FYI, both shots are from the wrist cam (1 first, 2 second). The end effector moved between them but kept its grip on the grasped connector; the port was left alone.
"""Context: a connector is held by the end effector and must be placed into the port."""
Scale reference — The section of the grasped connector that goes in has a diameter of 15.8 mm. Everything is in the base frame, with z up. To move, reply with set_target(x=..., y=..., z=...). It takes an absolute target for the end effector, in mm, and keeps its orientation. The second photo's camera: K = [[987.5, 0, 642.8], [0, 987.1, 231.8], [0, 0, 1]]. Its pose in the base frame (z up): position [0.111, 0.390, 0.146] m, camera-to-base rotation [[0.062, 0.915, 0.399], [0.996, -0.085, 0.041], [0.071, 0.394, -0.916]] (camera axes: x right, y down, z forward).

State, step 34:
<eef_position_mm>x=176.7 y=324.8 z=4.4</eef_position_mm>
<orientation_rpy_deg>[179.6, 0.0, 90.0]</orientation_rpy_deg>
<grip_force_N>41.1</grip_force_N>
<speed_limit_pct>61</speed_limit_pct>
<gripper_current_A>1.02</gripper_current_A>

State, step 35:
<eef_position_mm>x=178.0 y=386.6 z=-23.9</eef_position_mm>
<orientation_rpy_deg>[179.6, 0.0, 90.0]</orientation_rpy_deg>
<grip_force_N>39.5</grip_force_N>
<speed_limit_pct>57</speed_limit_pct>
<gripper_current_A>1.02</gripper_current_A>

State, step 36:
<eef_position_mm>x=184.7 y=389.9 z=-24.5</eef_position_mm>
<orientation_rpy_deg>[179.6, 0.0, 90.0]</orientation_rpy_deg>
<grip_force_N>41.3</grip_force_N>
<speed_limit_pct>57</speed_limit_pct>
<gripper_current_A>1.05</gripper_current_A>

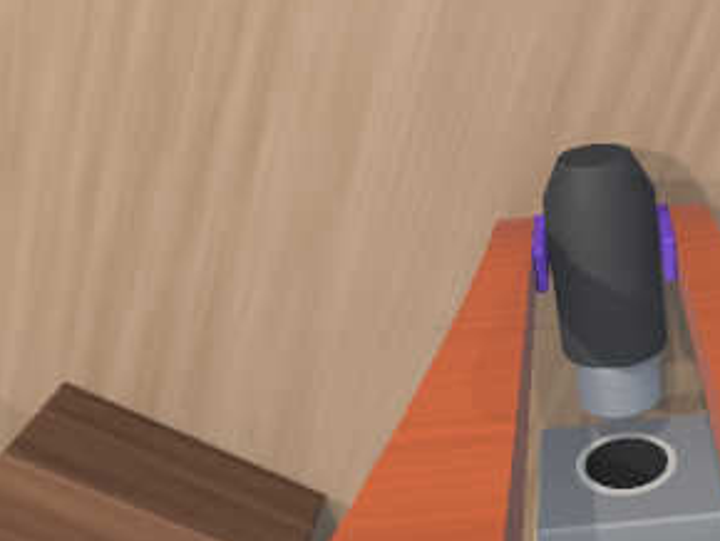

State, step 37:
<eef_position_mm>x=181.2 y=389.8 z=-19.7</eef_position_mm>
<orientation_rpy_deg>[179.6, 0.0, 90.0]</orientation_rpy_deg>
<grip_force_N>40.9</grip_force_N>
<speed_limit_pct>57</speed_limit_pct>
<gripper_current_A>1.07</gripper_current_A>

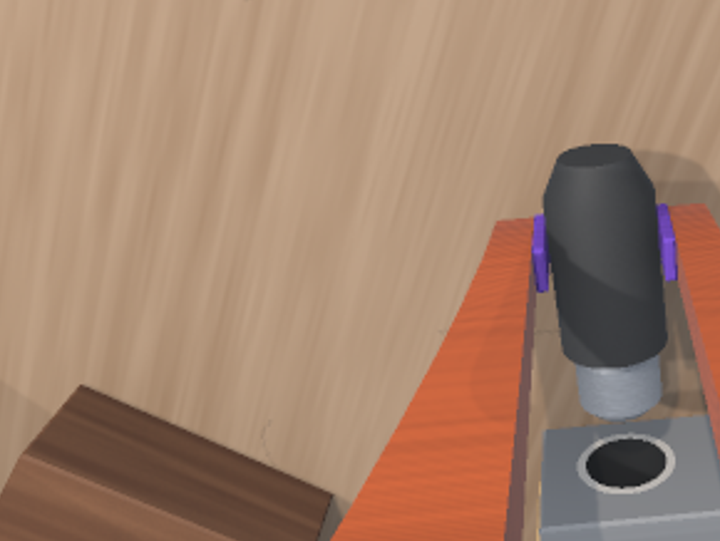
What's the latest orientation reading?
[179.6, 0.0, 90.0]
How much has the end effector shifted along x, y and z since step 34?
x=4.5 y=65.0 z=-24.1
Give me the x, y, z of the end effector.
x=181.2 y=389.8 z=-19.7
